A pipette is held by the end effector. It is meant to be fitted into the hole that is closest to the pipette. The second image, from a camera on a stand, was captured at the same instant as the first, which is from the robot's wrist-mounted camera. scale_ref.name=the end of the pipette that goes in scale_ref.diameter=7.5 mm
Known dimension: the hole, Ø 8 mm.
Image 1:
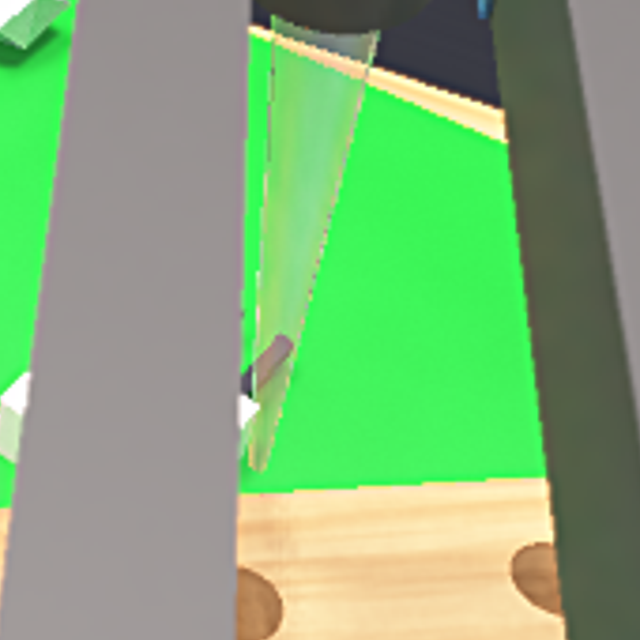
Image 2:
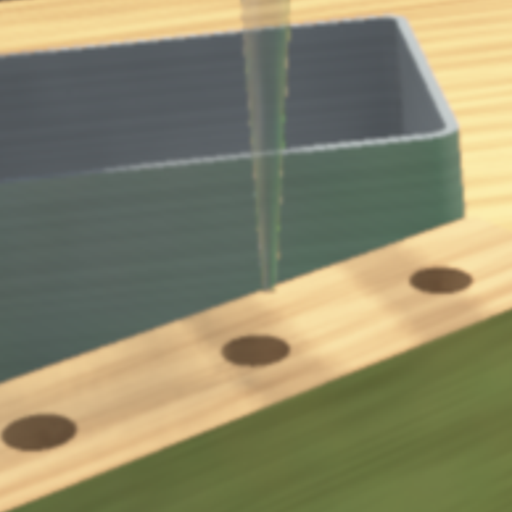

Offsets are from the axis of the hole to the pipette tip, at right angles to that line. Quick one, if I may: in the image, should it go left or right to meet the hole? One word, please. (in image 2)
left

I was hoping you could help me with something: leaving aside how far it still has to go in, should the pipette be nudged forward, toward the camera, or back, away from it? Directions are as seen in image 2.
back

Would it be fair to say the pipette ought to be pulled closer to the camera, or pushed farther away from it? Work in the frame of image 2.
pushed

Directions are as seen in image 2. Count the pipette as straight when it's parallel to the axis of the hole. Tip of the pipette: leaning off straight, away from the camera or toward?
Toward

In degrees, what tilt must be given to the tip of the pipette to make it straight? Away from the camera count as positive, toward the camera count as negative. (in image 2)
+12.1°
